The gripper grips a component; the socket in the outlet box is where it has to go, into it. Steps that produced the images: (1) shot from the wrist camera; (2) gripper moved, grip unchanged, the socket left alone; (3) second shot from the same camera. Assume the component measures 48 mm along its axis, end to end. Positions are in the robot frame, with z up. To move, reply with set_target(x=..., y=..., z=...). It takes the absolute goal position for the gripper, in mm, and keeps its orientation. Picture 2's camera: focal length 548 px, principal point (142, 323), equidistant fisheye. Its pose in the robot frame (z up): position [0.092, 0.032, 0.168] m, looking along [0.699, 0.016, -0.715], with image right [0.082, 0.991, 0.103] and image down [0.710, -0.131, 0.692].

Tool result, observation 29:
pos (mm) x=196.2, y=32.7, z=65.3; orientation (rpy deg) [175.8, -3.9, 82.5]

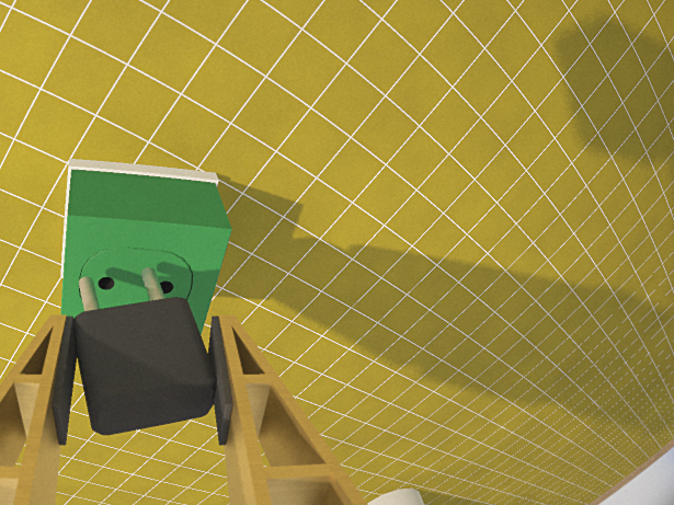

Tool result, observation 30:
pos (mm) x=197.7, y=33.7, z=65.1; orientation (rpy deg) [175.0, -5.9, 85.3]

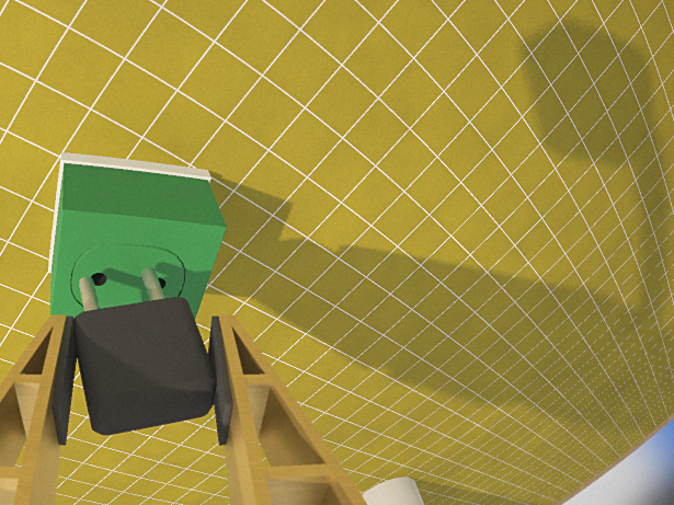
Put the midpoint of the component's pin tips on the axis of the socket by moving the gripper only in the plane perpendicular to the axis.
set_target(x=205.1, y=36.8, z=65.1)
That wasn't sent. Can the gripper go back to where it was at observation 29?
set_target(x=196.2, y=32.7, z=65.3)
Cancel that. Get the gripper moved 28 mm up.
set_target(x=197.7, y=33.7, z=93.1)
